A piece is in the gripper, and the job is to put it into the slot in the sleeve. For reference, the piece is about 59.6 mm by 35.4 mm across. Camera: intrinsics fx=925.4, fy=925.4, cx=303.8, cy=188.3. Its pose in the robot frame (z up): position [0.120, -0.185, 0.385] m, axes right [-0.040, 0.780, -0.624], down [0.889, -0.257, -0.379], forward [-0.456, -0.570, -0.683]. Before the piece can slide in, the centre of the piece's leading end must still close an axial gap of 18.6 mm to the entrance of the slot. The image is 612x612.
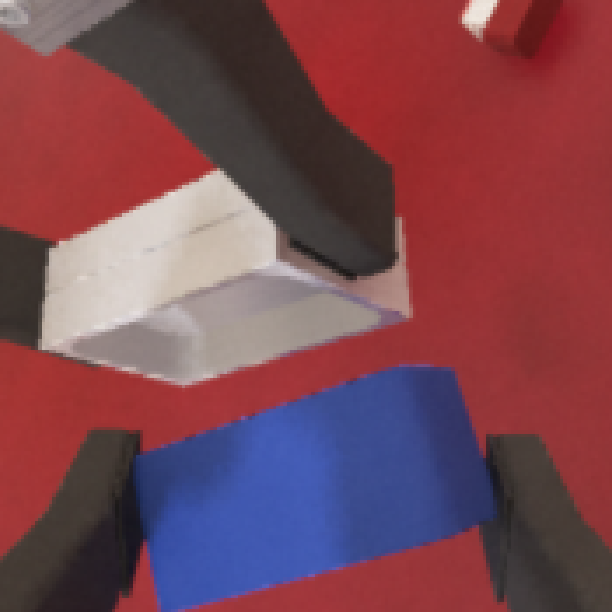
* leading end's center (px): (293, 413)
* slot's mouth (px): (222, 334)
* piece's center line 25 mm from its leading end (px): (329, 546)
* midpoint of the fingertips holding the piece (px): (313, 481)
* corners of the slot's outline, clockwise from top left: (57, 348), (274, 269), (394, 319), (183, 382)
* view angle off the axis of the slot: 71 degrees
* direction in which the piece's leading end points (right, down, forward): [-0.27, -0.91, 0.33]
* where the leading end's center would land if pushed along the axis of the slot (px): (290, 321)
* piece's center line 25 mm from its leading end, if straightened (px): (298, 551)

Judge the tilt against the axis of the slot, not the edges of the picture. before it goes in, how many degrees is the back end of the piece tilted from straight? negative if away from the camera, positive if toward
-7°

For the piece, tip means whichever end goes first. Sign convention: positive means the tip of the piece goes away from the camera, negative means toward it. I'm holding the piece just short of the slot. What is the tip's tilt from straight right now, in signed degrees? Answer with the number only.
-7

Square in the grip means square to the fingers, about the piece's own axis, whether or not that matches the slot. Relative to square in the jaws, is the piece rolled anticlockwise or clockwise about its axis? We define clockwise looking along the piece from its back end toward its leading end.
anticlockwise

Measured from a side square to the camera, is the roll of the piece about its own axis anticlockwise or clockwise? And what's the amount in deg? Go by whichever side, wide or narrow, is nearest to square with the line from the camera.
anticlockwise, 26 degrees

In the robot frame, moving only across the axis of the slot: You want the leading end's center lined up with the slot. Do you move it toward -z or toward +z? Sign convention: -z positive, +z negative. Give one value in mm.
-4

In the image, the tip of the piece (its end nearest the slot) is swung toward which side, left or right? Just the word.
left

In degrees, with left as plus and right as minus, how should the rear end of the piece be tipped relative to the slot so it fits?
+13°

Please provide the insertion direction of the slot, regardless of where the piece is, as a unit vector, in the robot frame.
[-1.00, -0.07, 0.04]

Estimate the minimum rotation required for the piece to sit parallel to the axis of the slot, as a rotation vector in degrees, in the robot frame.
[1, -14, -6]

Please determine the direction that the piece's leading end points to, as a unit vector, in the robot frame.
[-0.94, -0.16, 0.29]

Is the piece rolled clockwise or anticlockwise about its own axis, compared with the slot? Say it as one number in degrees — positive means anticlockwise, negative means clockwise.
-11

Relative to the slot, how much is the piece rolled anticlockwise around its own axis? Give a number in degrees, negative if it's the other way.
-11

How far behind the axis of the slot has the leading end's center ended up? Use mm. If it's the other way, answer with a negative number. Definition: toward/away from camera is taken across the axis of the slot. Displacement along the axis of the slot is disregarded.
-7
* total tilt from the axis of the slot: 15 degrees
